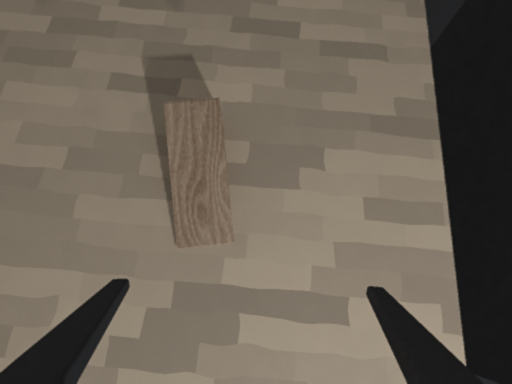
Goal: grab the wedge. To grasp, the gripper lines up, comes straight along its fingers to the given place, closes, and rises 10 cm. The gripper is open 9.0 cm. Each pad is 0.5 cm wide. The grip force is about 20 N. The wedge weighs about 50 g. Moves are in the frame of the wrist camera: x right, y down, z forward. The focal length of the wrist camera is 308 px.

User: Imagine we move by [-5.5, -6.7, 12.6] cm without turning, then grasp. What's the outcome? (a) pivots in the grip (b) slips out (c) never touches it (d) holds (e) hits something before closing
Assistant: d

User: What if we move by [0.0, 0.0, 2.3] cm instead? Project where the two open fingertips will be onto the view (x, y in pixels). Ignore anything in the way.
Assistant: [149, 268] and [348, 274]

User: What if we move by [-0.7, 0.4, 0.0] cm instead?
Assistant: [110, 293] and [347, 301]
